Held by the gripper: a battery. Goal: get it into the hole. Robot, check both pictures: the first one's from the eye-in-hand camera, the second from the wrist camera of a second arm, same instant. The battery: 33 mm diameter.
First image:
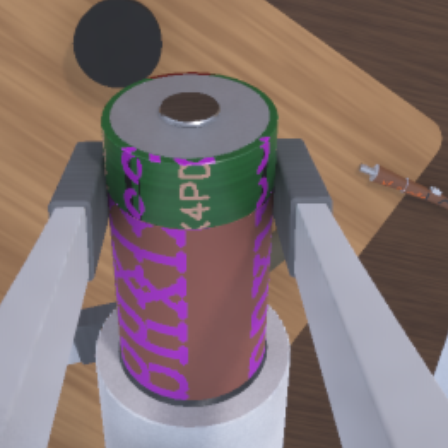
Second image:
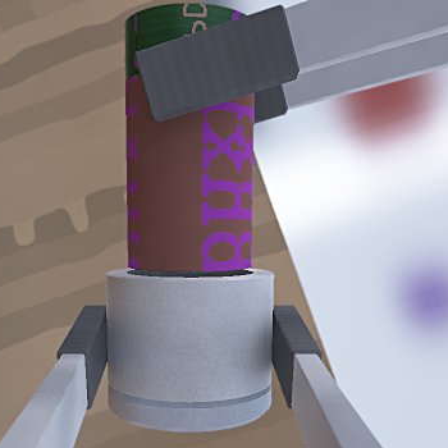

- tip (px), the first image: x=192, y=340
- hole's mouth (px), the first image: x=192, y=344
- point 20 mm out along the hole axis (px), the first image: x=192, y=279
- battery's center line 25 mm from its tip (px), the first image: x=191, y=258
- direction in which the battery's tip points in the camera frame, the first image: [0.00, 0.85, 0.53]
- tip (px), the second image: x=189, y=267
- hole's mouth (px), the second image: x=189, y=271
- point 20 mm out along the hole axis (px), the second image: x=189, y=196
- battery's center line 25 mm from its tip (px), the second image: x=189, y=172
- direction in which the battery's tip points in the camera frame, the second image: [0.00, 0.99, 0.13]
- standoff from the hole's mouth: 0.0011 m
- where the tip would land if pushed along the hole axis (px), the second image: x=189, y=271
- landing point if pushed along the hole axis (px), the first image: x=192, y=344

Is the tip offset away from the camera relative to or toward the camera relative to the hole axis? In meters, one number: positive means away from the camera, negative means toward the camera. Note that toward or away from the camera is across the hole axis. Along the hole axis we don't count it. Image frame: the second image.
0.0000

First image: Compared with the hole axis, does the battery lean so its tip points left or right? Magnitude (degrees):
0.0°
